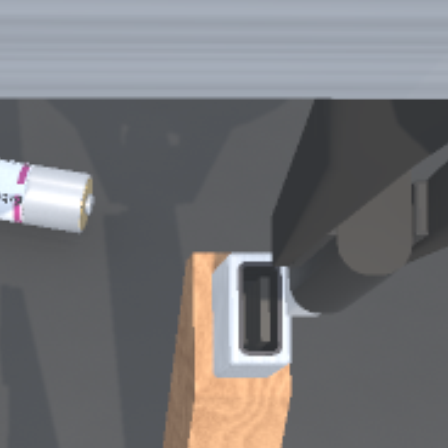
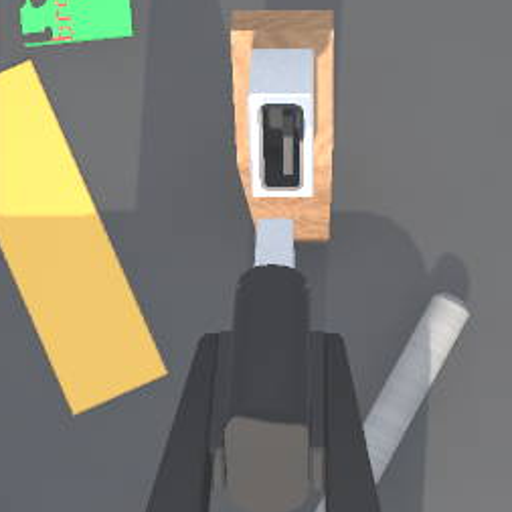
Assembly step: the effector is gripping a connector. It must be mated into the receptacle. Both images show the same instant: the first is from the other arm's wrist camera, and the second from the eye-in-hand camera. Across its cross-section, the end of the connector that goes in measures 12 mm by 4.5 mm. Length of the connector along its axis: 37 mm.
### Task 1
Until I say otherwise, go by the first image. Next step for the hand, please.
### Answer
It's lined up and straight, so slide it straight in.
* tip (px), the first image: (301, 272)
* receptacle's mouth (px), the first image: (260, 308)
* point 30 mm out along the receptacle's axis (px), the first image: (305, 269)
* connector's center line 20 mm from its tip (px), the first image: (337, 240)
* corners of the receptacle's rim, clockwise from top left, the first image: (242, 266), (276, 266), (278, 350), (243, 350)
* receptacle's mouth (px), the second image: (281, 148)
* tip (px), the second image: (276, 257)
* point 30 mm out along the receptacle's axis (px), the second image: (276, 270)
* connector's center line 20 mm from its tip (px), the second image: (272, 358)
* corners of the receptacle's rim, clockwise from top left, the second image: (261, 108), (298, 108), (299, 186), (264, 186)
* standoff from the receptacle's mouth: 27.4 mm
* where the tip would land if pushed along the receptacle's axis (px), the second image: (281, 147)
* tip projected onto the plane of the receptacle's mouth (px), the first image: (260, 307)
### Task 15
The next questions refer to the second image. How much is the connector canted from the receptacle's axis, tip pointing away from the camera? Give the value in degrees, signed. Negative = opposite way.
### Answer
+0.1
